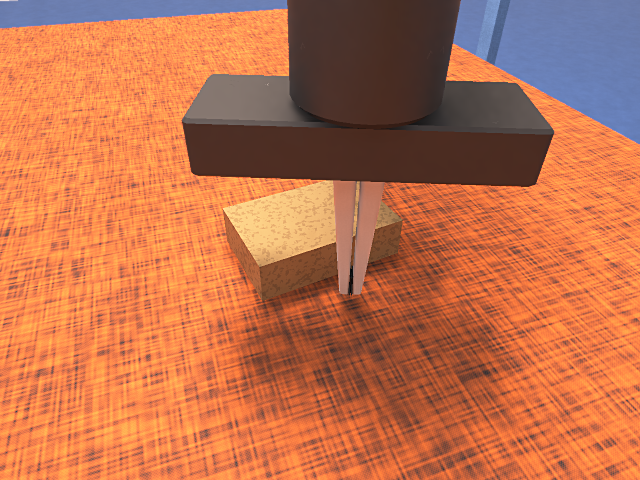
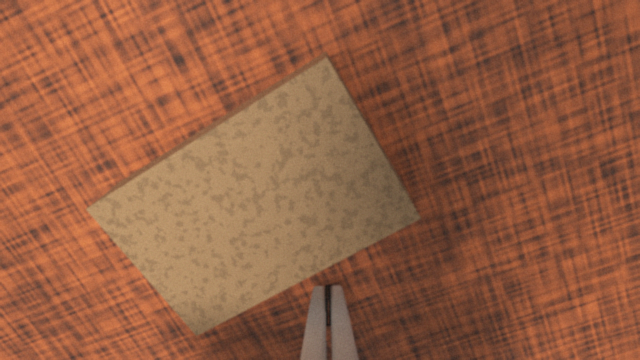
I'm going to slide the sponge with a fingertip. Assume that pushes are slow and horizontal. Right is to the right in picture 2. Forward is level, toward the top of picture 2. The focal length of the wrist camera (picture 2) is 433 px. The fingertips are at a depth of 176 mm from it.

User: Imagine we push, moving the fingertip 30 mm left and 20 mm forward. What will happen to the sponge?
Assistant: It slides, and turns clockwise by about 20° (seen from above).
